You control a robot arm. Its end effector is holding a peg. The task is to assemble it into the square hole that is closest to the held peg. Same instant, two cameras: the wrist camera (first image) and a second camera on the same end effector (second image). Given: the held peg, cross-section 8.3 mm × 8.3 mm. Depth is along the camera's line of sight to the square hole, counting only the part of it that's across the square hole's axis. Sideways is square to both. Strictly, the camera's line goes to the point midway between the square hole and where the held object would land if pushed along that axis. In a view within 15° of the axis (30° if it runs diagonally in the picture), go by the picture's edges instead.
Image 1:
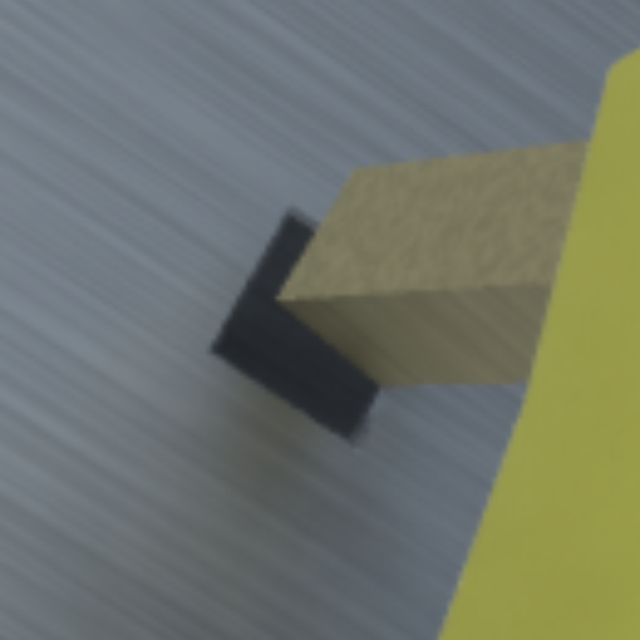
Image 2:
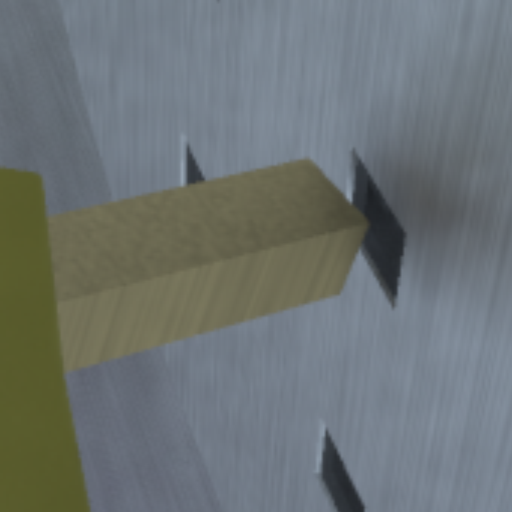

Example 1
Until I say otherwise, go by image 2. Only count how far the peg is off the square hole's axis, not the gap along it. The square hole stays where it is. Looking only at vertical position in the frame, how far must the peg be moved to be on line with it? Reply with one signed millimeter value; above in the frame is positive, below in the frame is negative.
-1.2 mm

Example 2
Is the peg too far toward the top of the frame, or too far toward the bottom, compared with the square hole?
Too far toward the top

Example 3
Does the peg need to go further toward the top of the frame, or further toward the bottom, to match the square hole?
Further toward the bottom

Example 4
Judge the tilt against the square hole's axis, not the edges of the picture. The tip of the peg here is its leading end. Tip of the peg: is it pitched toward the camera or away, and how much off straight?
Away, 21°

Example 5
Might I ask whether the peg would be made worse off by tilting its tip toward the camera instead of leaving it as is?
No

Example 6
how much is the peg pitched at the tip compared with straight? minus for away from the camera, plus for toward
-21°

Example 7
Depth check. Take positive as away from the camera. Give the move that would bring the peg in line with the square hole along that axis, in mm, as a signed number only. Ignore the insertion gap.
-0.8
